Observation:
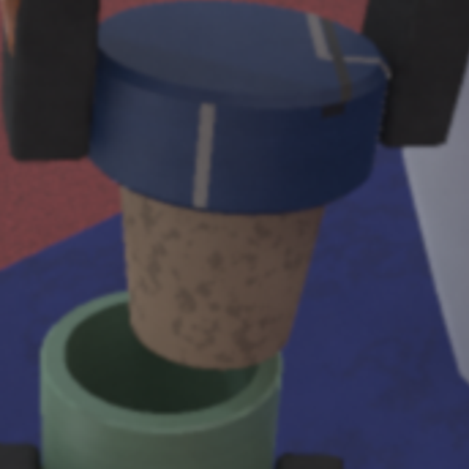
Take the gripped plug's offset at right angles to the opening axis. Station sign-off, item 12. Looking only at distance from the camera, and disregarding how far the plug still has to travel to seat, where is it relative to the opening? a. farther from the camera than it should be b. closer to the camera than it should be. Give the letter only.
a
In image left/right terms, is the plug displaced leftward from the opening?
No
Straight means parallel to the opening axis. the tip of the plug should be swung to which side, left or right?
right
